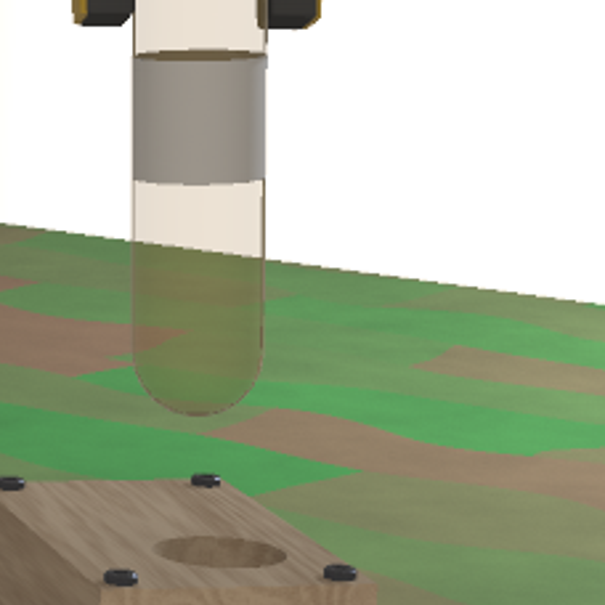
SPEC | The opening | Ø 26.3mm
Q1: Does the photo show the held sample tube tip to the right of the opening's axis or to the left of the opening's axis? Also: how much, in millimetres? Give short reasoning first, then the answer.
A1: Tip at (197, 414), opening at (219, 552)
Gap along the axis ≈ 27.4 mm
Pushed straight in, it lands at (189, 551)
Its miss has a component of 29.4 px left
Scale that way ≈ 5.17 px/mm
Offset = 29.4 / 5.17 = 5.7 mm
Answer: left, 5.7 mm
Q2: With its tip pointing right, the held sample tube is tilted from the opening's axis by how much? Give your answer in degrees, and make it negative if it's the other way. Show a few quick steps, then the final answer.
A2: Tip at (197, 414)
50 mm back along its center line: (198, 157)
If it were straight, that would be at (210, 157)
The difference has a component of 12.2 px left
At about 5.29 px/mm, that's 12.2 / 5.29 = 2.3 mm
Its tail end leans asin(2.3 / 50) = 3° that way, so its tip points right
Answer: 3
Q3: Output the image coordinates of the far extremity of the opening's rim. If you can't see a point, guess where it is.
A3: (219, 536)
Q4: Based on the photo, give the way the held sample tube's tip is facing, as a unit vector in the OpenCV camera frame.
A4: [0.02, 0.98, 0.20]
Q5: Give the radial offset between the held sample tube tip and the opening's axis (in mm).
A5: 5.8 mm
